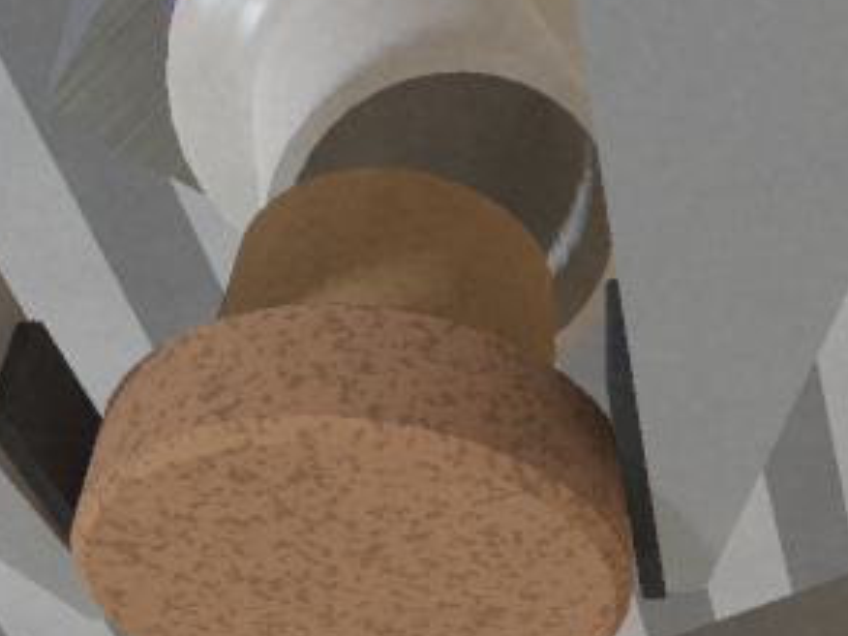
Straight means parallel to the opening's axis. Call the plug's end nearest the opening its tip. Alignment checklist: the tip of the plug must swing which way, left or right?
left
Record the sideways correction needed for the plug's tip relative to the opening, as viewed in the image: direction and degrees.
Left, 16.4°
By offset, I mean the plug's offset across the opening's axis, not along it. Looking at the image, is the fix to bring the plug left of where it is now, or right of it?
The fix is to bring it right.
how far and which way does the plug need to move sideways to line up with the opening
5.5 mm right
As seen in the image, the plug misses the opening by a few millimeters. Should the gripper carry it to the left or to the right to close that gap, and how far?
To the right, 5.5 mm
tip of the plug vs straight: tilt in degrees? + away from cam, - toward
-16.8°
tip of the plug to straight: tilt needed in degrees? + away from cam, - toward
+16.8°
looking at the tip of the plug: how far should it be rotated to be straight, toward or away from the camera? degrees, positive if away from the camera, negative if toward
+16.8°
